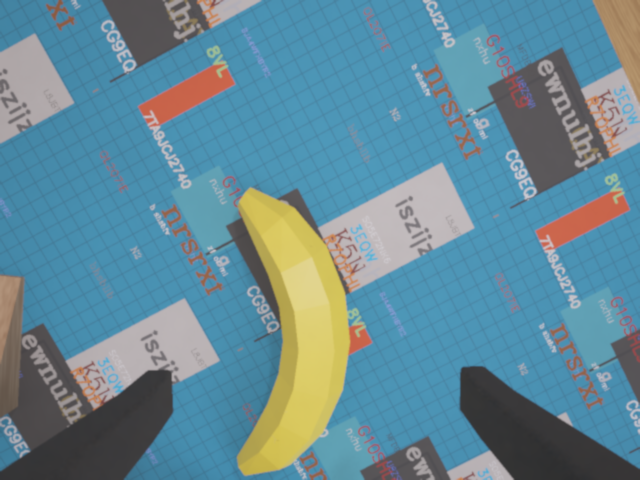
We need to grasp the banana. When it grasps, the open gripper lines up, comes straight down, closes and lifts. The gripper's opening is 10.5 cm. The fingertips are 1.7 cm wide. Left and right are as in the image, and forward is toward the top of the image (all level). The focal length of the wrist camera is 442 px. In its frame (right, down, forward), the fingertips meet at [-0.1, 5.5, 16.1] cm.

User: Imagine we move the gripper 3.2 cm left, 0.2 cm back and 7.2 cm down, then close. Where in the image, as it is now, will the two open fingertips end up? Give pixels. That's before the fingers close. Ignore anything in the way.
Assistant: [156, 336] and [355, 334]

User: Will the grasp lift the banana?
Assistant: Yes

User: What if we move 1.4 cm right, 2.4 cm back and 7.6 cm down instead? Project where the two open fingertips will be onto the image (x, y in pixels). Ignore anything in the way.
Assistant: [245, 375] and [439, 373]

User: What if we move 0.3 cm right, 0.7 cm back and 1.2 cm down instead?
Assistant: [191, 397] and [458, 394]

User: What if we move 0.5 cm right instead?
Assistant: [186, 392] and [473, 389]

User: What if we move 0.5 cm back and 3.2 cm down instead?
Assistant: [196, 372] and [435, 369]

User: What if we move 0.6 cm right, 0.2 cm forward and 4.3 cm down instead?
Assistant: [215, 347] and [442, 344]

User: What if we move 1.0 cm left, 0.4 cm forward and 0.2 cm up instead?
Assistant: [140, 385] and [433, 382]

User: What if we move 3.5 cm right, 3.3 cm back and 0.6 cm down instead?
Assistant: [272, 467] and [542, 464]

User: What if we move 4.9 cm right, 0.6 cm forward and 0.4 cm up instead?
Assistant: [307, 379] and [600, 376]
